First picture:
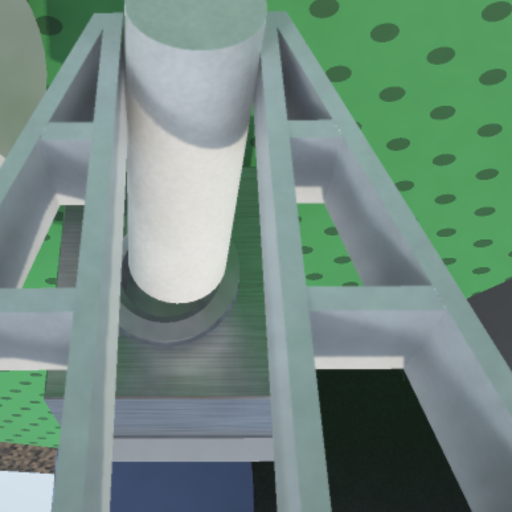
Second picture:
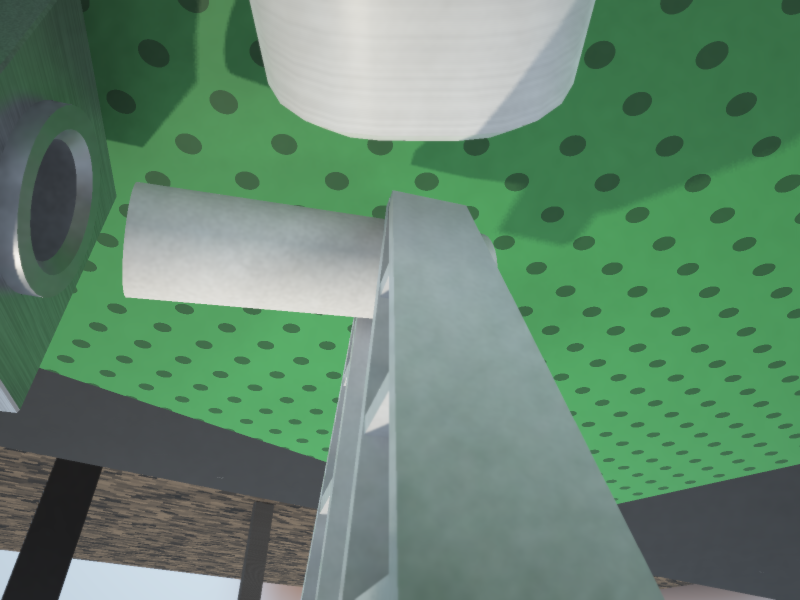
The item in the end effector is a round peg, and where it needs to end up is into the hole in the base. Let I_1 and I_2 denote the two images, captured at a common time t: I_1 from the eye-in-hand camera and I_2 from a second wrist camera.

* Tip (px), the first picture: (177, 259)
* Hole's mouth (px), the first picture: (166, 268)
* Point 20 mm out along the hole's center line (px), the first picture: (161, 211)
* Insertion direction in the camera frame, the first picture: [0.02, 0.59, 0.81]
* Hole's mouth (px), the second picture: (65, 203)
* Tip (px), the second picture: (132, 239)
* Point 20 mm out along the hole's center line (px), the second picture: (224, 233)
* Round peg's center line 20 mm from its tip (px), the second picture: (283, 257)
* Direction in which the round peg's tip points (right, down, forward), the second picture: [-0.94, -0.10, -0.34]
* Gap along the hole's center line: 9 mm
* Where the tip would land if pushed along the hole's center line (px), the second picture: (61, 227)
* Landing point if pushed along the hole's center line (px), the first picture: (178, 280)

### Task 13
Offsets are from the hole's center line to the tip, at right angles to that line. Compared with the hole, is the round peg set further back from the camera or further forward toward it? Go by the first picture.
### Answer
Further forward

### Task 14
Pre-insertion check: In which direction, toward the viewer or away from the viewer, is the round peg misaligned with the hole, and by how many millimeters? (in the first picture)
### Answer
Toward the viewer, 2 mm

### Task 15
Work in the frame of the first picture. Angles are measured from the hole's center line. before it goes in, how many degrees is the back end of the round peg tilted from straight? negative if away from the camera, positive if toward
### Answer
-7°

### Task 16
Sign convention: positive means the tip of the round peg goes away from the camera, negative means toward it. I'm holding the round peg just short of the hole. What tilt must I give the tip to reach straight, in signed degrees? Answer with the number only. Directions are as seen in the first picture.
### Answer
7

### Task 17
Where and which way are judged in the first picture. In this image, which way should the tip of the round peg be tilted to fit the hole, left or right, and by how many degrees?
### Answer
Right, 4 degrees

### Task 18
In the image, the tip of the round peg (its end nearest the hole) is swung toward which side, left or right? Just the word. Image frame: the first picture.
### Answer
left
